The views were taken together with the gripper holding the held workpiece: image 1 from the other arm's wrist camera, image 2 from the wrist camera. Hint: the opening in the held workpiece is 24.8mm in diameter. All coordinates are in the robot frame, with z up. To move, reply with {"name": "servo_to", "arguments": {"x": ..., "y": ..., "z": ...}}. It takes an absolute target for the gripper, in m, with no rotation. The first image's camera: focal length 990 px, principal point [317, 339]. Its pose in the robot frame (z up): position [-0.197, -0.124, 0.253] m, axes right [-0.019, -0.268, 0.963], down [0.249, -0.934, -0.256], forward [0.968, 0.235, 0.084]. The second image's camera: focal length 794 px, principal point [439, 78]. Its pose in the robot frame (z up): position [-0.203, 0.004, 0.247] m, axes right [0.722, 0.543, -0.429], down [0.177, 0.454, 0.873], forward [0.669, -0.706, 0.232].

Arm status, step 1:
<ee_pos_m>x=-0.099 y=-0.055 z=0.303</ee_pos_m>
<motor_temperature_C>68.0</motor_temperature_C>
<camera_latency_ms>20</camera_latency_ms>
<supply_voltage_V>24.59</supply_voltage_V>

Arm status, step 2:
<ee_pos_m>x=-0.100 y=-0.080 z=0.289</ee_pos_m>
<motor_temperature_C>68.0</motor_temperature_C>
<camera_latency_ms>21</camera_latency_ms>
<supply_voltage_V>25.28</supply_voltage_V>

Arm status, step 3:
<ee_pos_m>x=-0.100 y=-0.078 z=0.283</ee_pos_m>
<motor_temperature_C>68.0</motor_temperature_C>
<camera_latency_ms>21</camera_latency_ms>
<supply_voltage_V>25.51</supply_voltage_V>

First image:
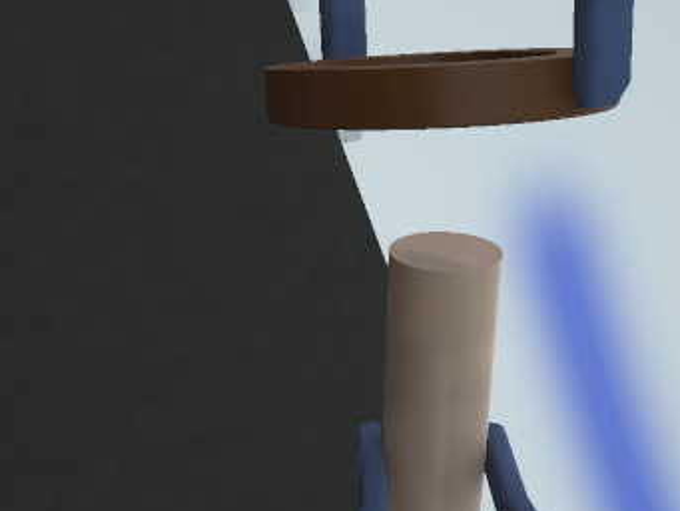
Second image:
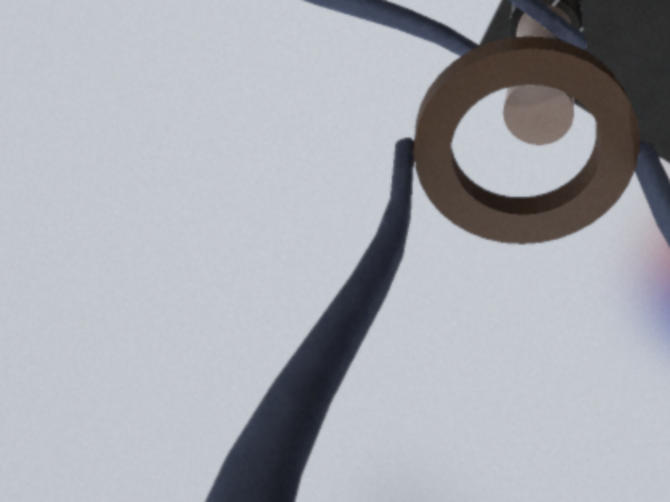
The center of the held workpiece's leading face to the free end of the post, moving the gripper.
{"name": "servo_to", "arguments": {"x": -0.086, "y": -0.089, "z": 0.282}}
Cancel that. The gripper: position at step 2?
x=-0.100 y=-0.080 z=0.289
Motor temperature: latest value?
68.0 C
